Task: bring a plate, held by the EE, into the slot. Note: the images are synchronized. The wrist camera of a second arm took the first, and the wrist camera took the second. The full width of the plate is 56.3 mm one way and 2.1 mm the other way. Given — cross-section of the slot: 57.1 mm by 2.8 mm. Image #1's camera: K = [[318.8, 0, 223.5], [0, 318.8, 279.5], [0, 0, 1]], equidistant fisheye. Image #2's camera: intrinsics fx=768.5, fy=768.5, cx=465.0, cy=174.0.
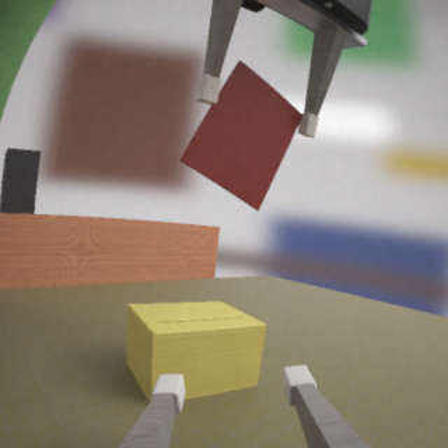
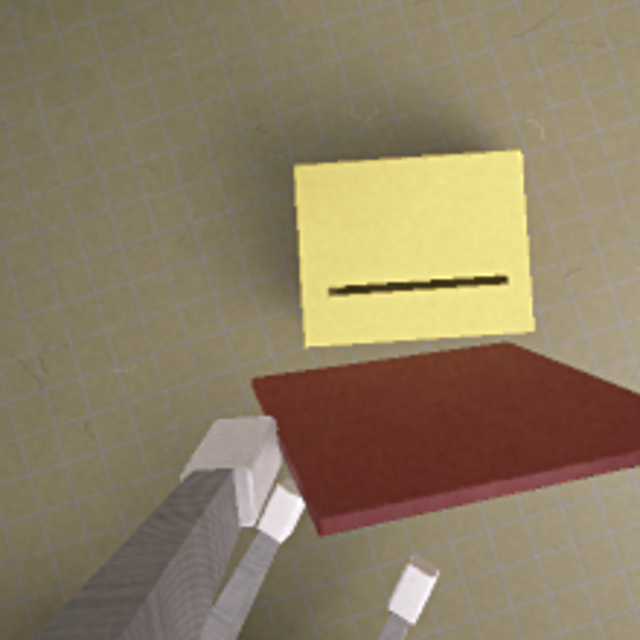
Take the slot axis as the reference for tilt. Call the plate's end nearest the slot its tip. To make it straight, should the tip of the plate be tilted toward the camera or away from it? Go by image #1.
The tip should be tilted 9° away from the camera.
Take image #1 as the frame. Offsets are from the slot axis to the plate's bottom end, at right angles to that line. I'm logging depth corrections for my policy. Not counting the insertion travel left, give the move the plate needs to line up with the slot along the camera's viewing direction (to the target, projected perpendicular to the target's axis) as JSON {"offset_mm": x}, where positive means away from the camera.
{"offset_mm": 8.5}
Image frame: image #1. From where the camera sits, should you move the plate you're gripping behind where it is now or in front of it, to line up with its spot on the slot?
Behind
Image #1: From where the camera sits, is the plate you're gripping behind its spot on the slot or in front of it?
In front
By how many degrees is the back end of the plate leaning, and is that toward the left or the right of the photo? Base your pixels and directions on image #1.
20°, toward the right.
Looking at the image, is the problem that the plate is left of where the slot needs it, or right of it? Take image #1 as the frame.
It's right of it.
